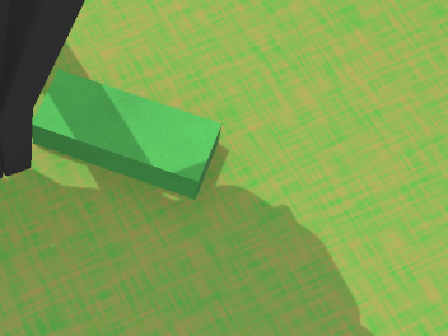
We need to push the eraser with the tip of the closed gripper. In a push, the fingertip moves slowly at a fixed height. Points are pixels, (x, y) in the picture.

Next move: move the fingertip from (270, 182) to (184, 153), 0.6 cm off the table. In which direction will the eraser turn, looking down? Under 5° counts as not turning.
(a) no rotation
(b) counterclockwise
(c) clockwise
a
